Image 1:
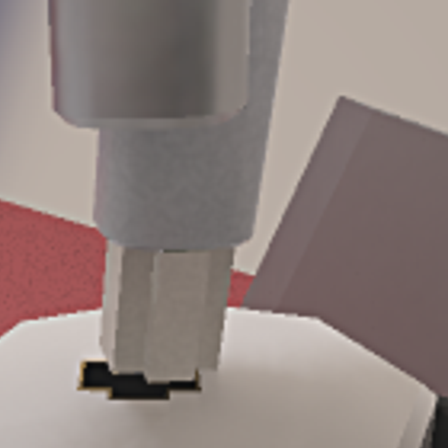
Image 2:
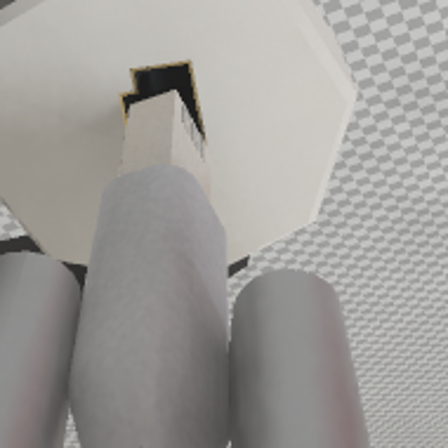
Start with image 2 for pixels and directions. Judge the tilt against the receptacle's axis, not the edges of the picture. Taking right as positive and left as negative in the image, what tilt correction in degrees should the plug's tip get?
-2°

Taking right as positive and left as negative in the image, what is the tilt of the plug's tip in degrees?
2°

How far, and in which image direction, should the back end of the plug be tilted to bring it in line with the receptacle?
2° to the right

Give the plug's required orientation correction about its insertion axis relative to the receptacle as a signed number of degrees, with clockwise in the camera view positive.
14°

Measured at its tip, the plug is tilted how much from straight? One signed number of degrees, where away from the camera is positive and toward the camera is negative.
-6°

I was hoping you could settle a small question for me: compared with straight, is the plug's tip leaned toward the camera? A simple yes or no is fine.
Yes

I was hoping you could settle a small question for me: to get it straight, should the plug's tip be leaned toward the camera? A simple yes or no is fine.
No

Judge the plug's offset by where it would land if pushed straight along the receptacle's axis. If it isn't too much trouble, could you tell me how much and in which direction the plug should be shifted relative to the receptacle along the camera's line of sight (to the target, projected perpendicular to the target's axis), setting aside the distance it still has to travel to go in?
2.0 mm toward the camera

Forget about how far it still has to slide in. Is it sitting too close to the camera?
No
